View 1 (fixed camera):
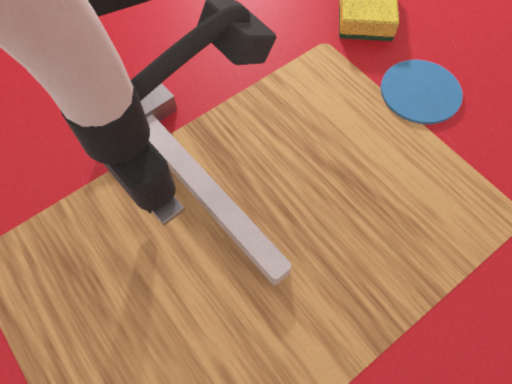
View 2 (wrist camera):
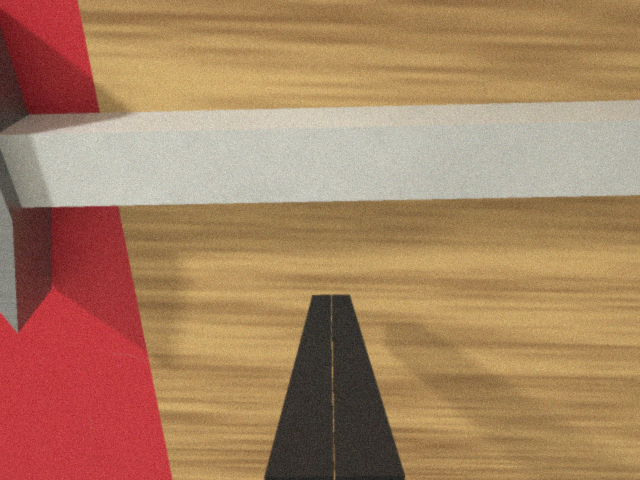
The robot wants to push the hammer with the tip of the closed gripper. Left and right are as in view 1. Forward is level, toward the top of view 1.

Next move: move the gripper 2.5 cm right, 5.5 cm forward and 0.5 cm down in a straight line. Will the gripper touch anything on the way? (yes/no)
yes
